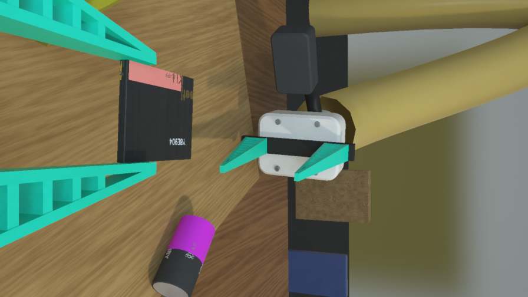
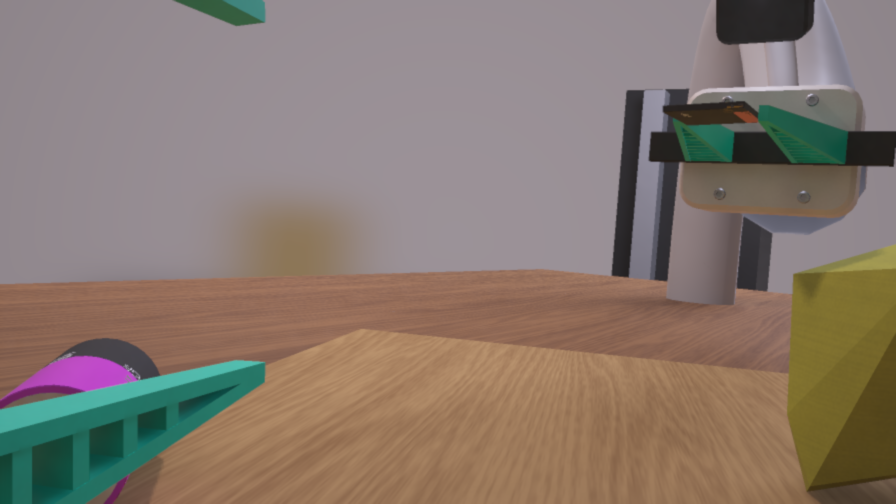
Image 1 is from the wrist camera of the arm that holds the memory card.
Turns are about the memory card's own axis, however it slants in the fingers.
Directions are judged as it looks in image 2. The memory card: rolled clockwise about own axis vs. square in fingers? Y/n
no
